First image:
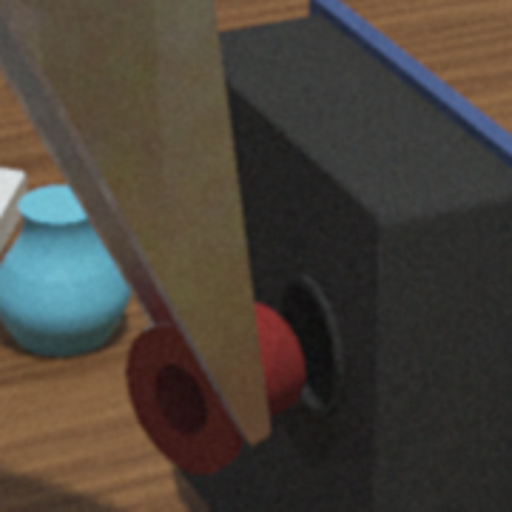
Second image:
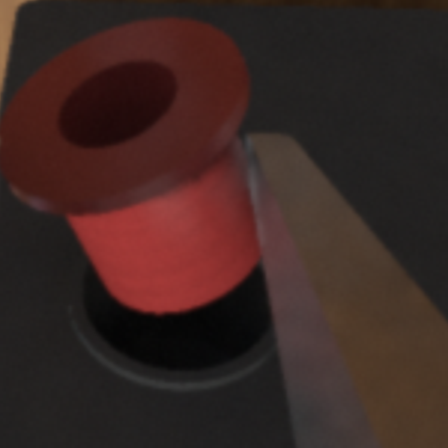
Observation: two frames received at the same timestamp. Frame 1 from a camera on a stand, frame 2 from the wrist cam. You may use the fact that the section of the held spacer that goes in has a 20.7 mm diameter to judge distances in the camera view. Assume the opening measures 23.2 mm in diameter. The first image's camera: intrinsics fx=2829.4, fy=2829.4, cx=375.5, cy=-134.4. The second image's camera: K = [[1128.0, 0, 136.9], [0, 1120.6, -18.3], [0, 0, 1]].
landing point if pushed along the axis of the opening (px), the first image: [306, 345]
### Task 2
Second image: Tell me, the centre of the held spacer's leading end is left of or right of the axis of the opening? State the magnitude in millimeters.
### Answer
right, 0.2 mm
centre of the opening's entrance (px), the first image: [306, 345]
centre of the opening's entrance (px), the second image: [179, 289]
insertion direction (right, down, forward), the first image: [0.89, -0.14, 0.44]
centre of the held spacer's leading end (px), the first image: [263, 355]
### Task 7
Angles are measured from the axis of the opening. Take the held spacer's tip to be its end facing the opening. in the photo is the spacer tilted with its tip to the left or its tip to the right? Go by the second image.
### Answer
right
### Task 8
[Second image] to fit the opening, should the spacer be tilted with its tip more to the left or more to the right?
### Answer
left
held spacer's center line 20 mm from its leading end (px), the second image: [121, 112]
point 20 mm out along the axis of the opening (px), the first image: [207, 369]
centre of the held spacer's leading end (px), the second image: [183, 238]
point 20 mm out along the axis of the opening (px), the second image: [186, 165]
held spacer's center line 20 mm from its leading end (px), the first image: [186, 397]
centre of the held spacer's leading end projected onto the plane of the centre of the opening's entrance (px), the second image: [180, 289]
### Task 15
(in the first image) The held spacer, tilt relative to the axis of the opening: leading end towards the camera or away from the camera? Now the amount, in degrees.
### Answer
away, 18°
